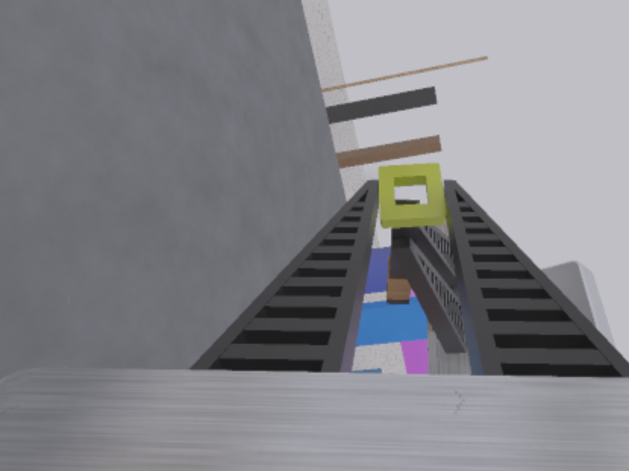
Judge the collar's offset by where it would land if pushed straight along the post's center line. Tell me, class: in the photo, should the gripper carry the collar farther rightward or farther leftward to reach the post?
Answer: It should carry it farther leftward.
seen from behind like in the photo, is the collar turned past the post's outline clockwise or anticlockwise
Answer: anticlockwise
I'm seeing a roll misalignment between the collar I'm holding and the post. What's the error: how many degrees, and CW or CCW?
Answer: 4° CCW
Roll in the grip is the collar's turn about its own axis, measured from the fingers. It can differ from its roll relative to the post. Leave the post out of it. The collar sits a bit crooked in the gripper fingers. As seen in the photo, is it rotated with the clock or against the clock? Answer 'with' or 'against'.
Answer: against
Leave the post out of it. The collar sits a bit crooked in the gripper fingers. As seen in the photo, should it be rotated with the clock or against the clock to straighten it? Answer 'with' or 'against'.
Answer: with
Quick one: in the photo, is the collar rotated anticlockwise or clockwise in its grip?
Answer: It's rotated anticlockwise in its grip.
